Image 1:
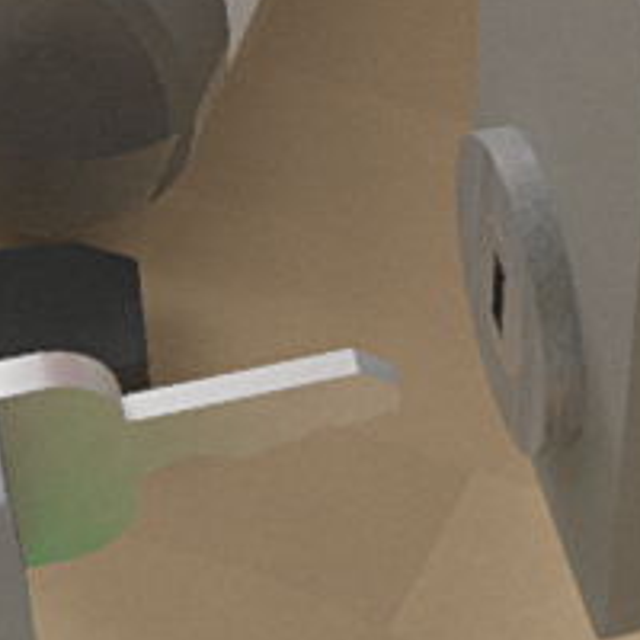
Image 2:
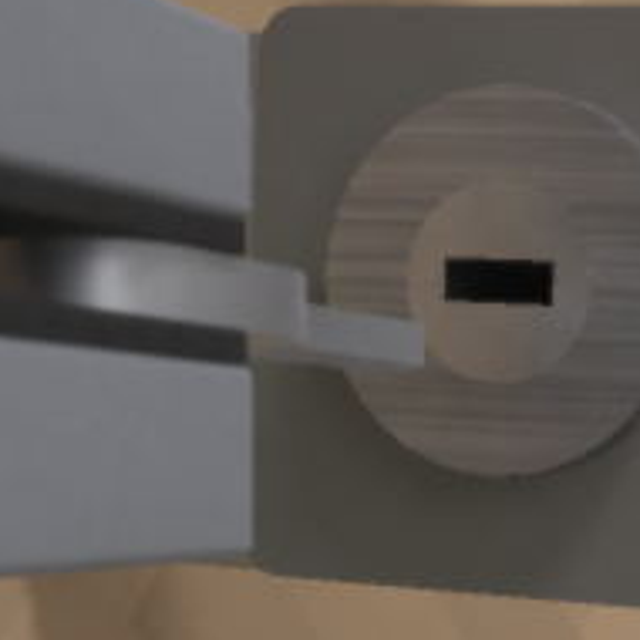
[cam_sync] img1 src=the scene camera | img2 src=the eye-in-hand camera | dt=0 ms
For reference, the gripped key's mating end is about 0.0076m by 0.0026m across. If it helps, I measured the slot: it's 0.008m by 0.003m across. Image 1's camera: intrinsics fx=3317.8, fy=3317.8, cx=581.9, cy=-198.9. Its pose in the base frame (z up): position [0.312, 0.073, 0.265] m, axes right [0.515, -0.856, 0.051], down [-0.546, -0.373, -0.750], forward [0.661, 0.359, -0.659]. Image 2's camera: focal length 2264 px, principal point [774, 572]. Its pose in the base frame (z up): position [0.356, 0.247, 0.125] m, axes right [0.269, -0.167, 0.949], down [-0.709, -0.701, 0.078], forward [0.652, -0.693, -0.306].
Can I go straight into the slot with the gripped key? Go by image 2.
Not yet. Tilt the gripped key's tail end 2° down in the image and 4° toward the camera, pivoting on its tip. Turn it 5° clockwise, as seen from its tail end. Shift the gripped key 5.2 mm up in the image and 2.0 mm toward the camera. Then guide it straight in.
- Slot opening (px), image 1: [498, 294]
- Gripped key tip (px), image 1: [396, 385]
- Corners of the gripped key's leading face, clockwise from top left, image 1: [391, 363], [398, 387], [400, 407], [393, 383]
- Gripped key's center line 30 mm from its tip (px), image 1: [15, 466]
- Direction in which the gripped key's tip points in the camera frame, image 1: [0.97, -0.18, 0.18]
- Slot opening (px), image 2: [498, 281]
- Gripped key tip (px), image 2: [396, 350]
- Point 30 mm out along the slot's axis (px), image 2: [263, 247]
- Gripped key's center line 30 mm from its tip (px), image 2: [87, 304]
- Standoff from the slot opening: 9.8 mm
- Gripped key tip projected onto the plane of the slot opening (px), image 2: [464, 355]
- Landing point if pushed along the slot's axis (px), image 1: [515, 360]
